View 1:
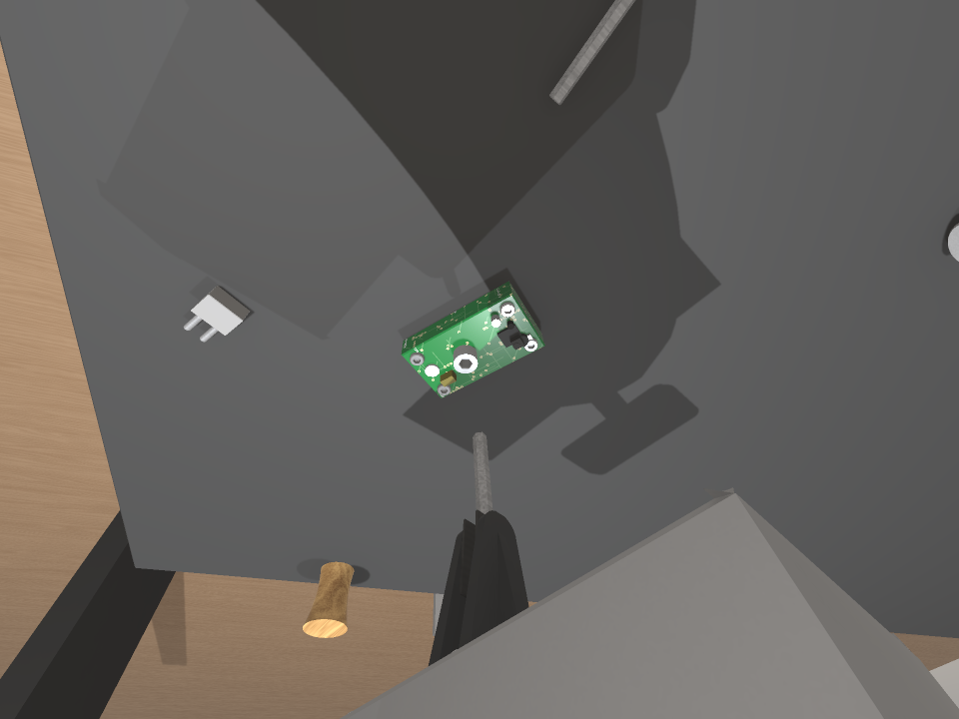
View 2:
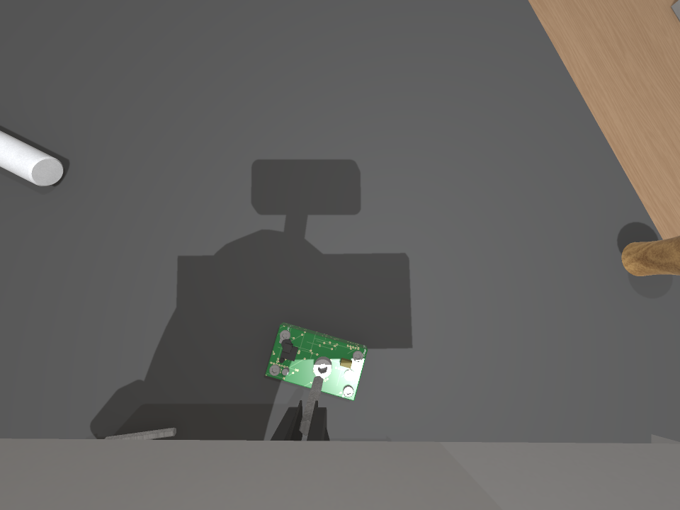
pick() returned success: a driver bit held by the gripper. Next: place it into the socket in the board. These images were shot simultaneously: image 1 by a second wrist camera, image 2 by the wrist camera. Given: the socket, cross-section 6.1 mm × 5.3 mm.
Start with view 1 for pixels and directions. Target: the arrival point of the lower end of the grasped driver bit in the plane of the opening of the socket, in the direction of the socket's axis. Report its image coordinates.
[474, 370]
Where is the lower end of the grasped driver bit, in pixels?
[479, 436]
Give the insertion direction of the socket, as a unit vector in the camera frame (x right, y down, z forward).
[-0.07, -0.59, 0.81]
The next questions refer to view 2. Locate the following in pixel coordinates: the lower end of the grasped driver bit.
[318, 380]
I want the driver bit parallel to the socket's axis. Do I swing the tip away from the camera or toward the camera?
away
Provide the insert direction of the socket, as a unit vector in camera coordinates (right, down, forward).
[-0.02, 0.10, 1.00]
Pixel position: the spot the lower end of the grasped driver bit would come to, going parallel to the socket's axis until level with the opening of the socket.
[323, 359]
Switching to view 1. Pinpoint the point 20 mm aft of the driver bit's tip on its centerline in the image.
[482, 476]
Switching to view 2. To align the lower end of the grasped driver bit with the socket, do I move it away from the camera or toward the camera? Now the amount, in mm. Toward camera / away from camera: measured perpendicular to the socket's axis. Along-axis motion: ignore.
6 mm away
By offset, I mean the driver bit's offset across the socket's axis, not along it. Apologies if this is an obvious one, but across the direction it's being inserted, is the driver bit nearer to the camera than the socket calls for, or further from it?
nearer
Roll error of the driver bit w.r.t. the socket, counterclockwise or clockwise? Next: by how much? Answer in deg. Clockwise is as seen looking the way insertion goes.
4.1 deg counterclockwise
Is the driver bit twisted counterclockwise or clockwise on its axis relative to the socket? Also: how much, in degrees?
4.1 deg counterclockwise
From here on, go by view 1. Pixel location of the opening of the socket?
[465, 364]
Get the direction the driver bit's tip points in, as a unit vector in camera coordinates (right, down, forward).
[-0.06, -0.56, 0.82]
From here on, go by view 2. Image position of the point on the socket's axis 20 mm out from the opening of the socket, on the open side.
[320, 378]
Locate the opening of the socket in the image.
[322, 368]
